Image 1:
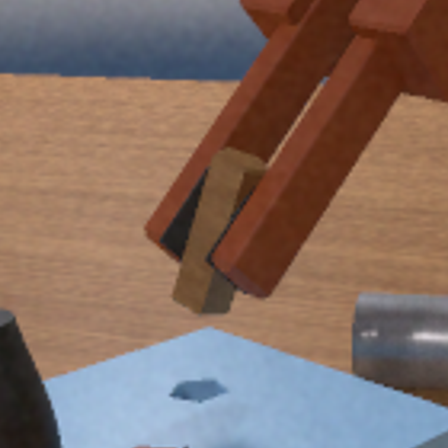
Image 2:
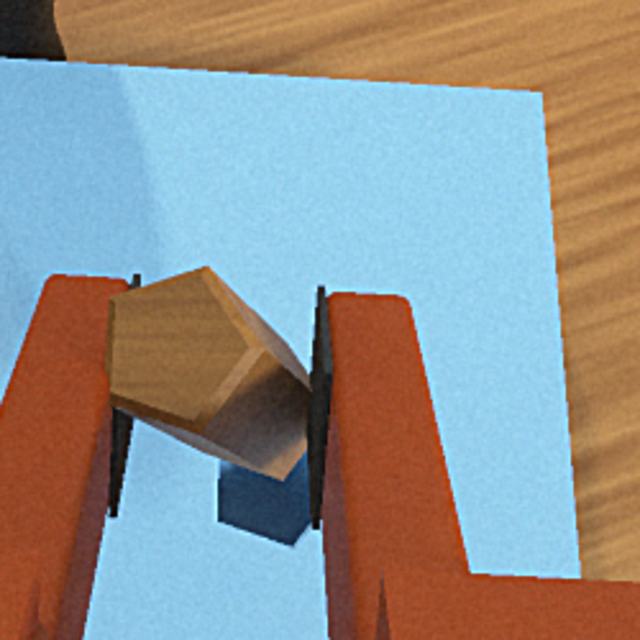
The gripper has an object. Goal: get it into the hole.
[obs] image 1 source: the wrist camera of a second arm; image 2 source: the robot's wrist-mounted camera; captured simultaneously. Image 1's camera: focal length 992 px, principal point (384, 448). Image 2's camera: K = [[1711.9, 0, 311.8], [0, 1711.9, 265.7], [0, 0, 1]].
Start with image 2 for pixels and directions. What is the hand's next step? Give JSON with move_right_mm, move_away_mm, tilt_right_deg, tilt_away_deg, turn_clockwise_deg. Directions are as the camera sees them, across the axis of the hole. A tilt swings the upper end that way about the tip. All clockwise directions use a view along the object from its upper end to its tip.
{"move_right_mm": 3.2, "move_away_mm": 1.1, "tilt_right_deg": 13, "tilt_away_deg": 17, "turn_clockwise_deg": -3}
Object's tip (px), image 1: (199, 304)
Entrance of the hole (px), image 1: (198, 390)
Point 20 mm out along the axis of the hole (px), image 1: (191, 311)
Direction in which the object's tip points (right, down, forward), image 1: [-0.36, 0.81, 0.46]
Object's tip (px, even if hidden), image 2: (264, 412)
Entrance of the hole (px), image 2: (272, 484)
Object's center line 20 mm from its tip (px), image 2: (218, 379)
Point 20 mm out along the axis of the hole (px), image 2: (296, 421)
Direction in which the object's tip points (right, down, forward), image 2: [0.17, 0.22, 0.96]
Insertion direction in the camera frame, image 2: [-0.14, 0.42, 0.90]
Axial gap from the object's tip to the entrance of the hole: 22.3 mm
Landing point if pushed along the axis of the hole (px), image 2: (241, 483)
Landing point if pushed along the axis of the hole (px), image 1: (207, 393)
